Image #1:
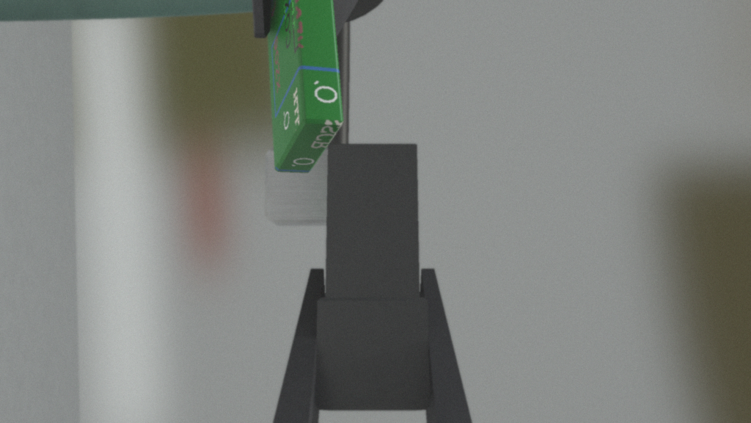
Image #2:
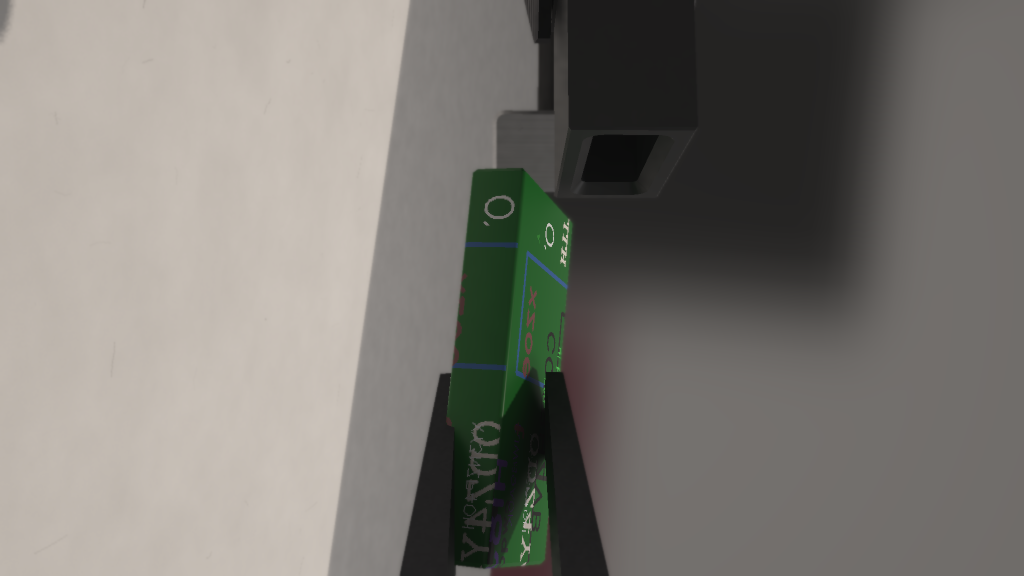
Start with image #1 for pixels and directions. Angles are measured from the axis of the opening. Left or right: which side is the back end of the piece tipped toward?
Left
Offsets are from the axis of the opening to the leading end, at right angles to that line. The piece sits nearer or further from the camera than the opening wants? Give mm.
Nearer, 7.2 mm.
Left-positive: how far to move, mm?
-16.1 mm
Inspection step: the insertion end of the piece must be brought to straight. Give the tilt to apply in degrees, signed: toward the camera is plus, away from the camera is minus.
-2.7°
